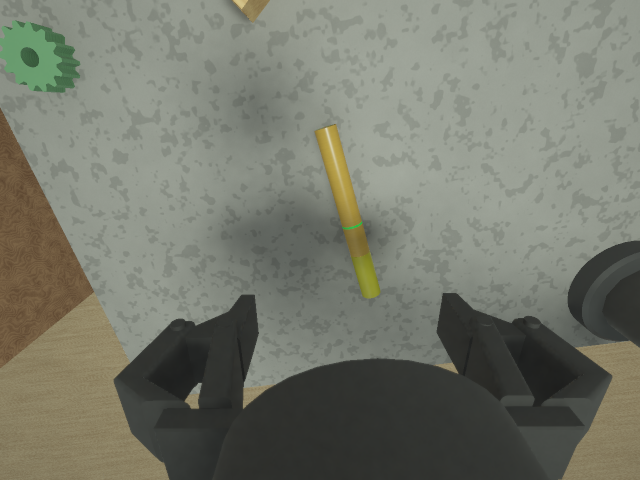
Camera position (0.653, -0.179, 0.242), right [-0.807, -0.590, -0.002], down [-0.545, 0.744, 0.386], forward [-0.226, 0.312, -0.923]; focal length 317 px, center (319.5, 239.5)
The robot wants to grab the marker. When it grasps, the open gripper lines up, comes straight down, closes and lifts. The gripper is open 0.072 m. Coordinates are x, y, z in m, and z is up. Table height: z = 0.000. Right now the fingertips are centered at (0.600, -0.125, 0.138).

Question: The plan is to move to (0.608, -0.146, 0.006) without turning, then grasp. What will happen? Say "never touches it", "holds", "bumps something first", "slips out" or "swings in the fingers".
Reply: holds

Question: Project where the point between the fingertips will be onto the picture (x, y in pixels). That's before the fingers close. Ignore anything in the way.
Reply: (342, 183)

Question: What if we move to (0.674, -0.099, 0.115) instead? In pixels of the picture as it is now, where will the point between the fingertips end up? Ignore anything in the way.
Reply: (171, 236)

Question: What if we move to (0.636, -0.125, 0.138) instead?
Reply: (270, 265)
